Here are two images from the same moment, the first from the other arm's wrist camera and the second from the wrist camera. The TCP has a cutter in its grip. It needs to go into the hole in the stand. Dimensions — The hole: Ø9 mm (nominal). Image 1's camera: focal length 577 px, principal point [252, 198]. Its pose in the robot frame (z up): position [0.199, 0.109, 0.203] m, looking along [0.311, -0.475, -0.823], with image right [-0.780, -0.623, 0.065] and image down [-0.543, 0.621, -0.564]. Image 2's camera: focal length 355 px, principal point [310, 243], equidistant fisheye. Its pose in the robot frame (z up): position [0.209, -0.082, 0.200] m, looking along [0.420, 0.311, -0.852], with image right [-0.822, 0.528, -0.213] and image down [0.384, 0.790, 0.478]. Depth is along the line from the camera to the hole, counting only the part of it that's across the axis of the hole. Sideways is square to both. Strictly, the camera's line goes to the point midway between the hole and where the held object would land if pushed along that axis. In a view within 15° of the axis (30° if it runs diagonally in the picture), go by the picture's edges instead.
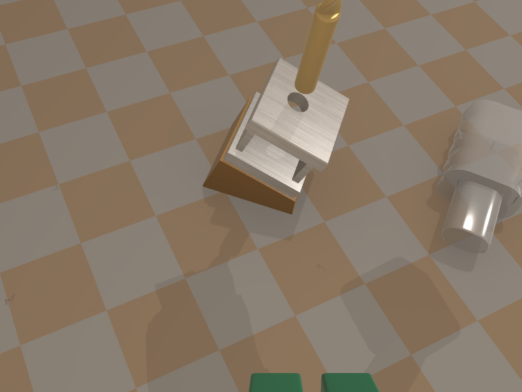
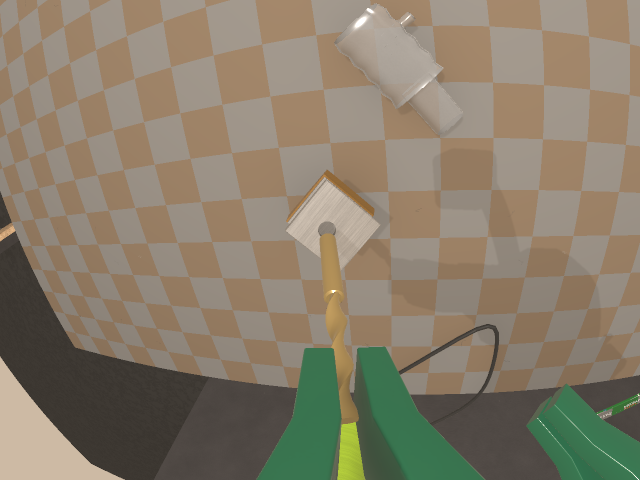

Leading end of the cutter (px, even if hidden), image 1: [304, 85]
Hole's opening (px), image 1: [298, 102]
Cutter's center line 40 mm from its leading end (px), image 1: [326, 14]
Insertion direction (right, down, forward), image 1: [-0.38, 0.43, 0.82]
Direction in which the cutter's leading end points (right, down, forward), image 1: [-0.08, 0.35, 0.93]
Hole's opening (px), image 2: [327, 230]
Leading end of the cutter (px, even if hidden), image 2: [327, 239]
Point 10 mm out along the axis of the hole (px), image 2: [328, 234]
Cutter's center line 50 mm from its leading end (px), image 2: [335, 313]
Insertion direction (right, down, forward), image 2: [0.00, -0.24, 0.97]
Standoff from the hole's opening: 10.3 mm
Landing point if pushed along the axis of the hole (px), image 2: [326, 234]
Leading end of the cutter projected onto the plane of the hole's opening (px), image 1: [292, 101]
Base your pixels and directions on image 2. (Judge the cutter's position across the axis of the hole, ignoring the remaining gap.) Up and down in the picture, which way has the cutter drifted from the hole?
Down
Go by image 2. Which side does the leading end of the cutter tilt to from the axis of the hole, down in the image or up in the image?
Up
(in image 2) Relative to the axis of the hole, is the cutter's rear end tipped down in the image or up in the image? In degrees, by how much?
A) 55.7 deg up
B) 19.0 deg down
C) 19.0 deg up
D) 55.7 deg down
B
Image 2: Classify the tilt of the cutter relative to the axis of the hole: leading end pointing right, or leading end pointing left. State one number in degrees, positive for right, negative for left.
-1.2
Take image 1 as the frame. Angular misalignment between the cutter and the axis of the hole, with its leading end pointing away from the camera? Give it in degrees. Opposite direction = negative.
15.6
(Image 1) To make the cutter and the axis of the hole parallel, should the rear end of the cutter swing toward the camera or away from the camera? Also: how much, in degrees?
Away, 15.6 deg
